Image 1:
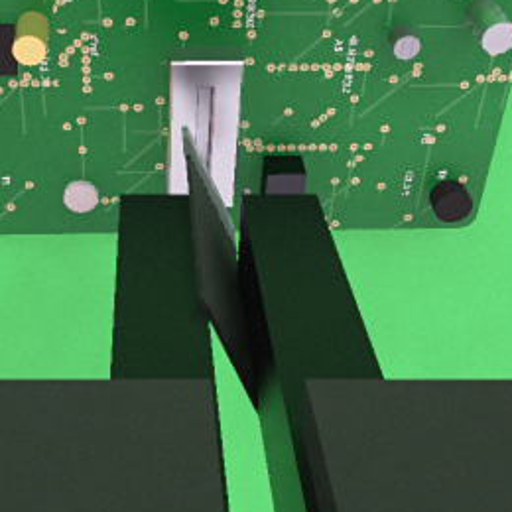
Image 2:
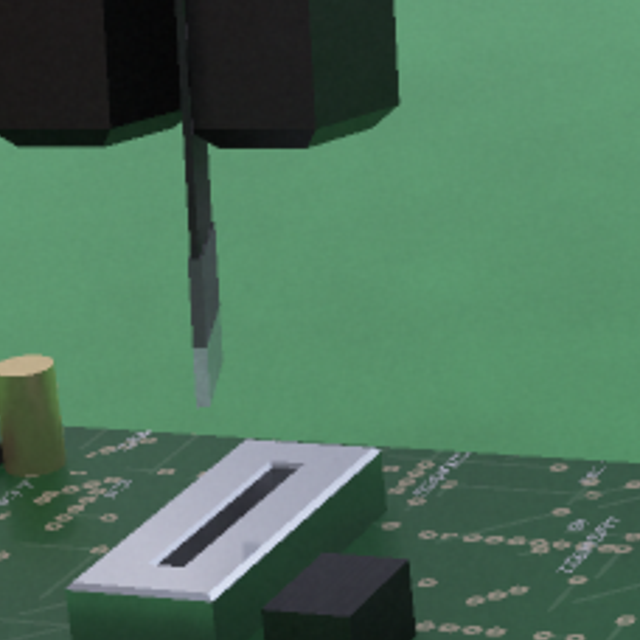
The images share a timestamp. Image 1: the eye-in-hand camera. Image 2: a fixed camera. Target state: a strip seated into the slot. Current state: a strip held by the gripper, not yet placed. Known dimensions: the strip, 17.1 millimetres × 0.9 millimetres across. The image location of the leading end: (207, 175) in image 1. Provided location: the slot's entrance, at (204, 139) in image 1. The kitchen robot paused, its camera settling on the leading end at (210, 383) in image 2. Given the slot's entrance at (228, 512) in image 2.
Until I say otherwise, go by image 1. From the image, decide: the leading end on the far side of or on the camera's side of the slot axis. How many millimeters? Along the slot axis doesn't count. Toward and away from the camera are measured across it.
0.1 mm to the camera's side
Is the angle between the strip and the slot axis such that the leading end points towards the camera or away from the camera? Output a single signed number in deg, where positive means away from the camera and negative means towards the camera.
9
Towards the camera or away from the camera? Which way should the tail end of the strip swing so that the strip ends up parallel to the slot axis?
Away
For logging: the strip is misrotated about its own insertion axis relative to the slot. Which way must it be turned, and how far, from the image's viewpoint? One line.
clockwise 24 degrees
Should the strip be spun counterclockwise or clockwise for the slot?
Clockwise
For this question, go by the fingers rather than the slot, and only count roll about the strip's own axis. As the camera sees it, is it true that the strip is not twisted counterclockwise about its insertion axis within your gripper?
No
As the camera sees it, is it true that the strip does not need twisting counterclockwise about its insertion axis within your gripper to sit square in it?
Yes
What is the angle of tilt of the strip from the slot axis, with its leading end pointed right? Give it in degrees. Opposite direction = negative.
0
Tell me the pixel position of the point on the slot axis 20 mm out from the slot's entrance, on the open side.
(215, 218)
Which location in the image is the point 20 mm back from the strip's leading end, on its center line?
(216, 242)
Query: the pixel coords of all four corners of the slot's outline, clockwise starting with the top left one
(199, 88), (213, 88), (208, 187), (195, 187)
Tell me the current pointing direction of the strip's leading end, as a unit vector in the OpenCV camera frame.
[0.00, -0.43, 0.90]
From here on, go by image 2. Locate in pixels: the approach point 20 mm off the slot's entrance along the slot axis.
(196, 239)
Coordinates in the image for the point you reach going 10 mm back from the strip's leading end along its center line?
(201, 240)
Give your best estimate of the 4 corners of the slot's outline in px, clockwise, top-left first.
(153, 562), (271, 463), (298, 464), (182, 565)
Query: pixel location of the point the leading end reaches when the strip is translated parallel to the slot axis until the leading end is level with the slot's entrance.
(225, 512)
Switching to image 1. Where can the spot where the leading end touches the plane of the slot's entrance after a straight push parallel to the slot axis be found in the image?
(202, 139)
